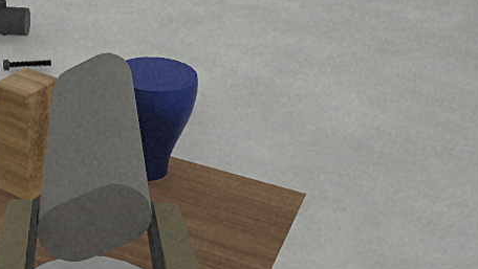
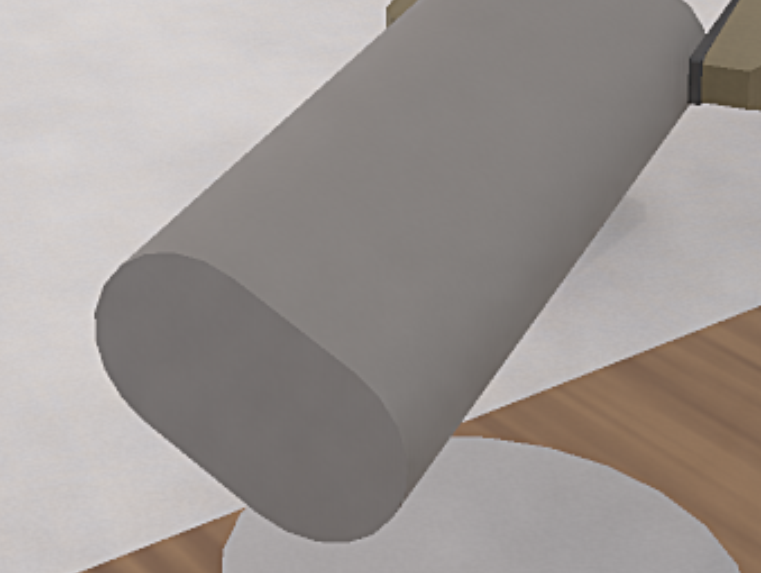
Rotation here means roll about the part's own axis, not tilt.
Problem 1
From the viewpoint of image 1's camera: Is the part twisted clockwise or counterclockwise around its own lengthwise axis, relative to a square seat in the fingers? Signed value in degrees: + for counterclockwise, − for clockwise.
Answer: +29
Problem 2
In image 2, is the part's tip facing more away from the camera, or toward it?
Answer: toward
